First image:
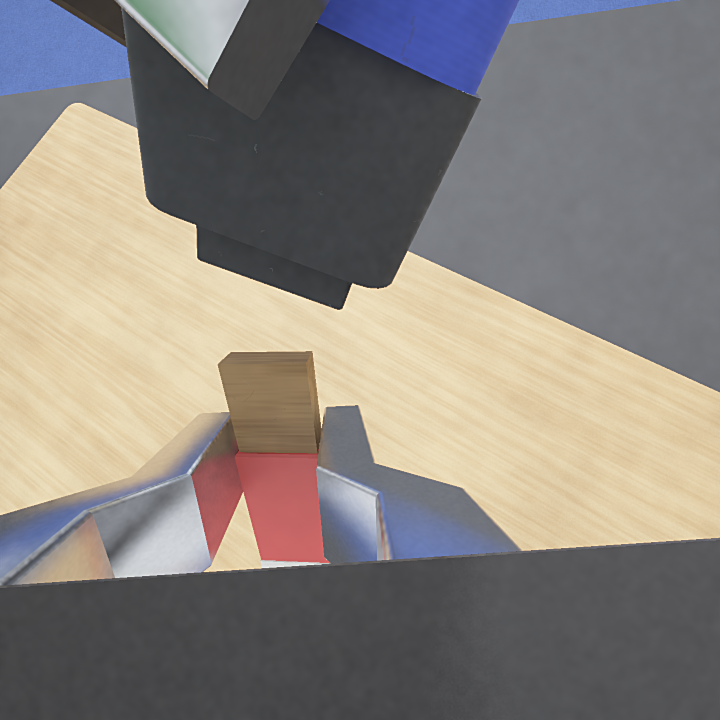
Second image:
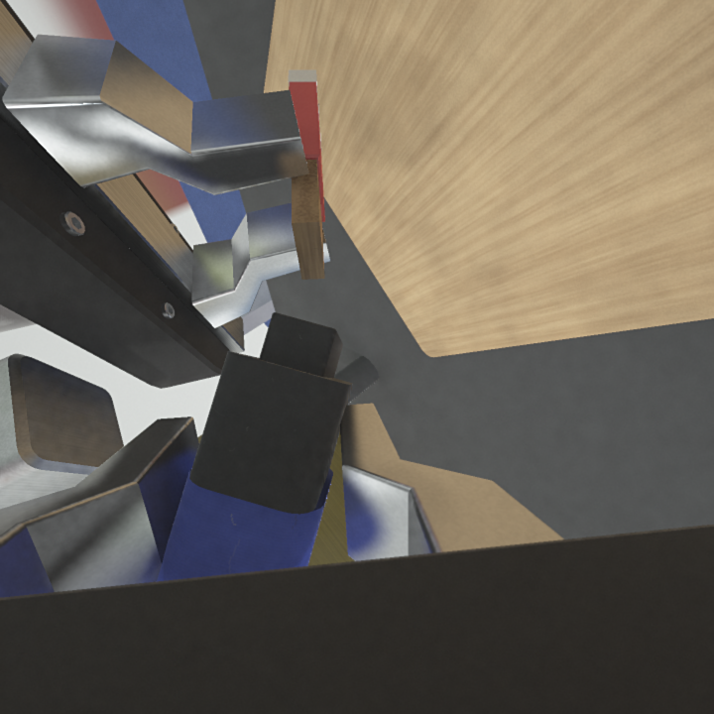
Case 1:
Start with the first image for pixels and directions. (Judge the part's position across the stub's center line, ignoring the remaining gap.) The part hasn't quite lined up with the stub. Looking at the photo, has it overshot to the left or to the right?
It has overshot to the right.
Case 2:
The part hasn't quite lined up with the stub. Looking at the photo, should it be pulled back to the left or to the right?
It should be pulled back to the left.
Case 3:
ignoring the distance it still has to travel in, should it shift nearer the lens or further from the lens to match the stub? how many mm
further from the lens, 2.3 mm
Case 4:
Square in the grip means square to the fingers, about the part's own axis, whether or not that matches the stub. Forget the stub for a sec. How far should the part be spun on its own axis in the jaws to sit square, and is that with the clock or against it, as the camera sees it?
4.3 degrees with the clock
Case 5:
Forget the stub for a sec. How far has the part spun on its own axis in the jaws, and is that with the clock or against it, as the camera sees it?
4.3 degrees against the clock
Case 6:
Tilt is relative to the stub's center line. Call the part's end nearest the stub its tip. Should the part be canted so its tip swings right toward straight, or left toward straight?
Right
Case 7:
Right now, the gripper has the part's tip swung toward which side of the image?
Left
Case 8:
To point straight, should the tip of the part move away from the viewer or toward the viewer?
toward
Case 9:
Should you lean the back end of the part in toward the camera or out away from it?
away
